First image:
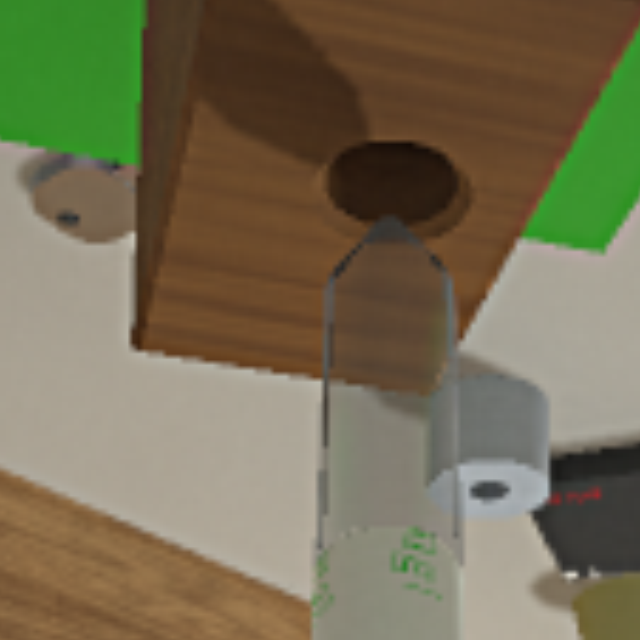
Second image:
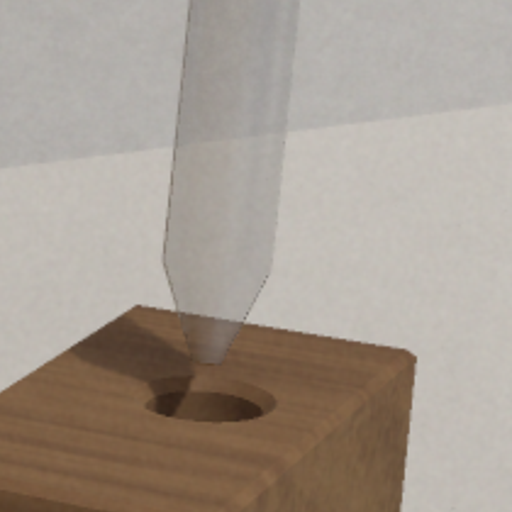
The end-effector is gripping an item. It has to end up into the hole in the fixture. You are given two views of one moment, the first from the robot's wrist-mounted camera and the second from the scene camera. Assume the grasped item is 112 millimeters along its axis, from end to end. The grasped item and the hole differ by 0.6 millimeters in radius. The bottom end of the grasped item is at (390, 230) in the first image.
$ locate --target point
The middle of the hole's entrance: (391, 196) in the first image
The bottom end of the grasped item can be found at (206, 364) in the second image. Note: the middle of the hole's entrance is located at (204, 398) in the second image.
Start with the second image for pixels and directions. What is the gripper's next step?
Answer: Swing the item's back end 22° toward the viewer, pivoting on its leading end. Then slide it straight in.
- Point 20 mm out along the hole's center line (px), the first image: (390, 358)
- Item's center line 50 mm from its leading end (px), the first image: (388, 540)
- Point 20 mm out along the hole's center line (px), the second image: (215, 247)
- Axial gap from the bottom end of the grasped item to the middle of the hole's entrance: 4.5 mm
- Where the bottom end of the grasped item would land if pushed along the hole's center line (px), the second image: (203, 397)
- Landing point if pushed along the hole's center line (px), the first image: (390, 194)
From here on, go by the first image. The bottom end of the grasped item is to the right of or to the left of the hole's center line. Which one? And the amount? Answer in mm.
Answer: Left, 0.1 mm
